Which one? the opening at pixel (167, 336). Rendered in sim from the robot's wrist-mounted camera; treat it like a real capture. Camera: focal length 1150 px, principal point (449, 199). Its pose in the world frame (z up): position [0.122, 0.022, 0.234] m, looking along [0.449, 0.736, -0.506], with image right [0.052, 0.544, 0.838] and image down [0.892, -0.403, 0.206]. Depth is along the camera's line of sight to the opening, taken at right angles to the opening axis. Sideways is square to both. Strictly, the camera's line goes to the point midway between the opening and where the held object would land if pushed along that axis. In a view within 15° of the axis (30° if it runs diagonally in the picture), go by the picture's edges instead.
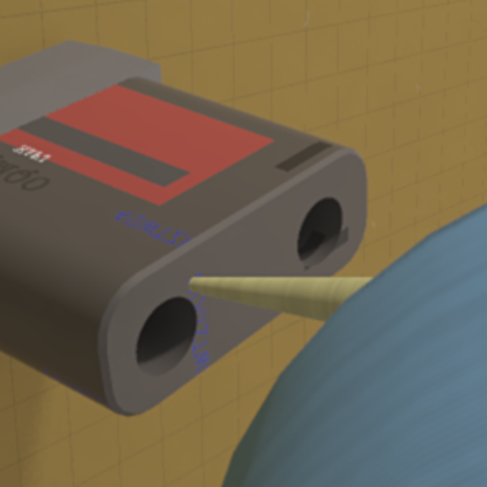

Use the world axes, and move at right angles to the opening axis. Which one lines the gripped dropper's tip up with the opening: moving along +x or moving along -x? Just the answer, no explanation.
+x

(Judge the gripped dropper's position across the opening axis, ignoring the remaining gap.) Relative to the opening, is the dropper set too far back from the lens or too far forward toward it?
Too far forward toward the lens, 10.9 mm.

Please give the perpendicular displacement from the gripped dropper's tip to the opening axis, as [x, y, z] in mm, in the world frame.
[13.2, 2.0, -1.3]

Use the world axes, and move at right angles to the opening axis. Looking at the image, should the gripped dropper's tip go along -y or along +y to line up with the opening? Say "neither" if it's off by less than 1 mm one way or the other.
+y

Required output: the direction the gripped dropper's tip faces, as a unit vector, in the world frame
[0.09, -0.17, -0.98]

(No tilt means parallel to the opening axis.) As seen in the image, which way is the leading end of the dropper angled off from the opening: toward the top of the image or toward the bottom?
bottom

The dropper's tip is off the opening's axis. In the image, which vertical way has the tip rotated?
Down

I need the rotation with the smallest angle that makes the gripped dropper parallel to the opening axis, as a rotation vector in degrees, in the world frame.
[10, 11, -1]
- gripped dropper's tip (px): (193, 284)
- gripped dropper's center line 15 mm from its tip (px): (290, 295)
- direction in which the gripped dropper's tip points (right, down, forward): [-0.91, -0.06, 0.41]
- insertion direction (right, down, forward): [-0.84, -0.29, 0.46]
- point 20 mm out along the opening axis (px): (275, 388)
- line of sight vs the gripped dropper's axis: 54°
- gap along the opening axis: 8.4 mm
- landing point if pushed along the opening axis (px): (147, 264)
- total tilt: 14°
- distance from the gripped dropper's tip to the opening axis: 13.4 mm
